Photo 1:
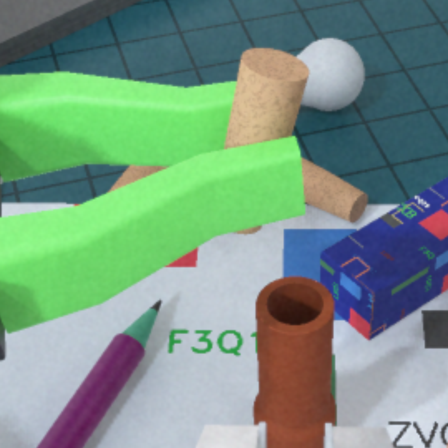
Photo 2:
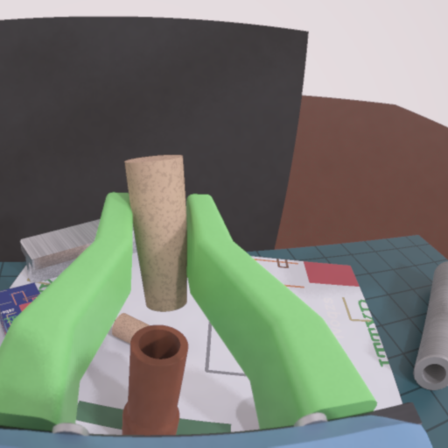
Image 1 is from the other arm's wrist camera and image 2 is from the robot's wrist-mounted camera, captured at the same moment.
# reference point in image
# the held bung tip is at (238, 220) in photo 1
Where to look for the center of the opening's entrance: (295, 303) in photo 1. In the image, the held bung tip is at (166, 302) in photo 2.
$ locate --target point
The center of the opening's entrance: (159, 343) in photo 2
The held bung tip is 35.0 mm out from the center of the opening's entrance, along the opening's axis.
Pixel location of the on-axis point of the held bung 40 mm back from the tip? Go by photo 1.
(270, 83)
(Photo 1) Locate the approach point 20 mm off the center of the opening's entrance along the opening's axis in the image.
(295, 255)
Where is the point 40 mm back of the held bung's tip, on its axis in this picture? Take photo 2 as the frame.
(155, 176)
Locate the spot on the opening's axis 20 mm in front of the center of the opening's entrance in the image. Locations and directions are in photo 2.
(163, 306)
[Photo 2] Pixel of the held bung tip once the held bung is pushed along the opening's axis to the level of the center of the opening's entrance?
(158, 373)
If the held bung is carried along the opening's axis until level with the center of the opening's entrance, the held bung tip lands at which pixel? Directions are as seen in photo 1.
(242, 308)
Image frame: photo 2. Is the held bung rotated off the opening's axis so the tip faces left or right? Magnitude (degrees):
right, 9.2°
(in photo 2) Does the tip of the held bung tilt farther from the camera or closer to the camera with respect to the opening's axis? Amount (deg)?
closer, 14.2°
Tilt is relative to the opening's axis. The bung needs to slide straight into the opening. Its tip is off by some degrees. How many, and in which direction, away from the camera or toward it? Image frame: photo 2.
14.2 degrees, toward the camera.
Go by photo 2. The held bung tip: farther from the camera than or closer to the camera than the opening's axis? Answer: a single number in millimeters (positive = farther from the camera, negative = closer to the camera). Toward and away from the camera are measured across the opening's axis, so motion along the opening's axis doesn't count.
-15.3
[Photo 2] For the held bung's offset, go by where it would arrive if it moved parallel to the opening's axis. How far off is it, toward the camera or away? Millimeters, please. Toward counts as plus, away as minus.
+15.3 mm
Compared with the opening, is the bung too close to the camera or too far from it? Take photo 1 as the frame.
Too close
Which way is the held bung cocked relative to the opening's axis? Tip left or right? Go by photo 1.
left
